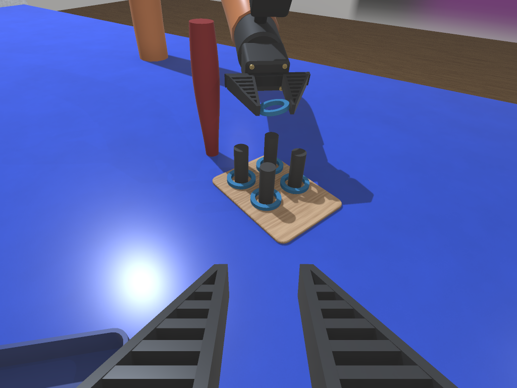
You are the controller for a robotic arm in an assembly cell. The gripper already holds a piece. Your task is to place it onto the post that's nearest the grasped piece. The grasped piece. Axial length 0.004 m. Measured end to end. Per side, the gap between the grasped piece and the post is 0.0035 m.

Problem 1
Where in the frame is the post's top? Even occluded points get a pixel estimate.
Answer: (271, 135)

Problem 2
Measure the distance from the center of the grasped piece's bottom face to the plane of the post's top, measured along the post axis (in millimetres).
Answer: 29.8

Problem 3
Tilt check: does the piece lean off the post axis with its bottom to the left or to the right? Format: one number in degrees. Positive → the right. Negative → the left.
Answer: 11.8

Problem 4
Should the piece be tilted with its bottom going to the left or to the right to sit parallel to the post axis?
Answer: left

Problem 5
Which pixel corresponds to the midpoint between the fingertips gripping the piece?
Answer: (275, 110)

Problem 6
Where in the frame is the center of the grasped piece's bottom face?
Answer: (274, 109)

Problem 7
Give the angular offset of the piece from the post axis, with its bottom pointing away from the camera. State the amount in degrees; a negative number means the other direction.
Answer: -2.0

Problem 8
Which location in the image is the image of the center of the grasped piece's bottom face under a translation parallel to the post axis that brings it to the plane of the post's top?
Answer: (272, 136)

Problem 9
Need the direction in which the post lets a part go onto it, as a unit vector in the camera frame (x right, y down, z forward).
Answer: [-0.03, 0.76, 0.65]

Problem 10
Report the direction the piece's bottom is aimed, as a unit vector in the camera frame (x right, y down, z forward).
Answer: [0.17, 0.78, 0.61]

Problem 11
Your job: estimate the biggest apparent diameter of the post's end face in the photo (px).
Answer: 14

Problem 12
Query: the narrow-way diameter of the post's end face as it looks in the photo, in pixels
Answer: 7

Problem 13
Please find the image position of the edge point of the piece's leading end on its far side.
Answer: (274, 103)
